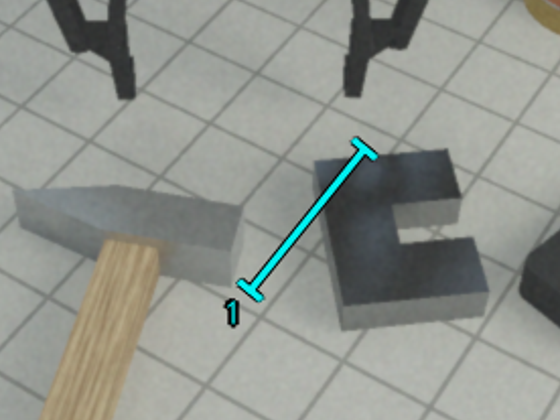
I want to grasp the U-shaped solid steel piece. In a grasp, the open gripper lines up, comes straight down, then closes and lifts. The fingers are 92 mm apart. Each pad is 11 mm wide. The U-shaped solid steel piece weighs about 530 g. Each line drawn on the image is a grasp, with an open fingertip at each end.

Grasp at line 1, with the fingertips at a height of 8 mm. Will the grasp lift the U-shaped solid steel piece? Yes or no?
No
